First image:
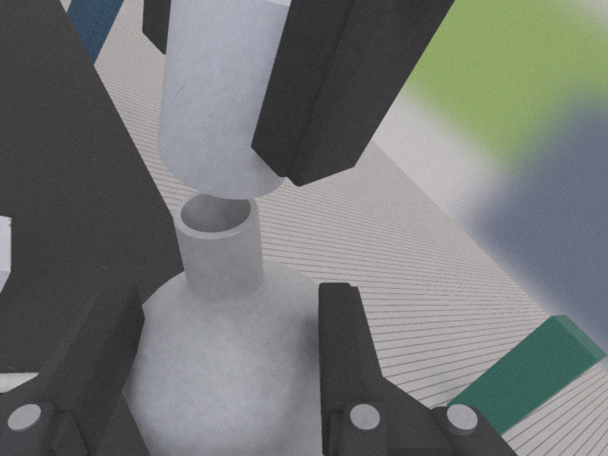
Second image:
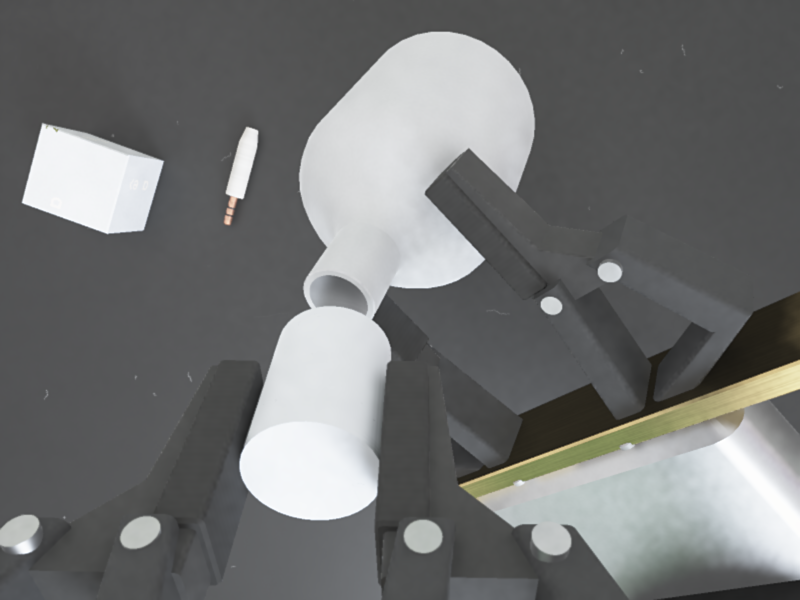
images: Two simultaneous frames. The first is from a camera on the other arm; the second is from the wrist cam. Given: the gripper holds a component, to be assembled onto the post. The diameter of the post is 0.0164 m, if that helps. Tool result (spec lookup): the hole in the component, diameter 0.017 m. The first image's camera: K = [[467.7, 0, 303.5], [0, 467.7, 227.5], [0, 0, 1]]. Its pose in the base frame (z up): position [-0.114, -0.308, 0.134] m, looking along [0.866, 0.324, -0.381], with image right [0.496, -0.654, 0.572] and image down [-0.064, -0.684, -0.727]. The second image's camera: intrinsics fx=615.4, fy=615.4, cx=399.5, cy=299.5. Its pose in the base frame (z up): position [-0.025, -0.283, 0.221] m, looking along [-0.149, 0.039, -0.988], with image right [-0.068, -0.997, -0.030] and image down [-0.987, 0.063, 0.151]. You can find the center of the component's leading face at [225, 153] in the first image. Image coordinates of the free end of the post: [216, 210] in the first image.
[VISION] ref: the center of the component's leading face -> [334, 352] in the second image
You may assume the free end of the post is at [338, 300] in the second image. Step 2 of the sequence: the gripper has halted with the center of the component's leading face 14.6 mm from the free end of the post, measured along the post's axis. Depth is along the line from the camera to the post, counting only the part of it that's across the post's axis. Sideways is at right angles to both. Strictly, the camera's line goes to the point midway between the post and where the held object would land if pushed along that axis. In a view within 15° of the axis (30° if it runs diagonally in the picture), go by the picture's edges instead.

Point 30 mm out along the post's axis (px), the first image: [192, 52]
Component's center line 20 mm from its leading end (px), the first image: [251, 41]
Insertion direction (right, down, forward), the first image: [0.00, 0.77, 0.63]
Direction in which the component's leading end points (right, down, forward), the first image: [-0.30, 0.66, 0.69]
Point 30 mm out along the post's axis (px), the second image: [273, 407]
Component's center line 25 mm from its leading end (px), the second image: [316, 449]
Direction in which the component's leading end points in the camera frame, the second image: [0.03, -0.55, 0.84]
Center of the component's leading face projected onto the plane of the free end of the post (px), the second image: [361, 303]
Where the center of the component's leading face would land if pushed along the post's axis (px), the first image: [233, 222]
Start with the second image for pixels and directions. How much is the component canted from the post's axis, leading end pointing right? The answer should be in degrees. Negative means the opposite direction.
-11
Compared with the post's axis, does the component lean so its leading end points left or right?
Left
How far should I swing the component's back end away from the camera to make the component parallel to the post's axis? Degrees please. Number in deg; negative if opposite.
15
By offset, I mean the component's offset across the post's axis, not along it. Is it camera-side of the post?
Yes.
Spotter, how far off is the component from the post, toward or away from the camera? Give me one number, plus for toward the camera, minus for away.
+2.7 mm
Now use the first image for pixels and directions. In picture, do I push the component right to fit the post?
No
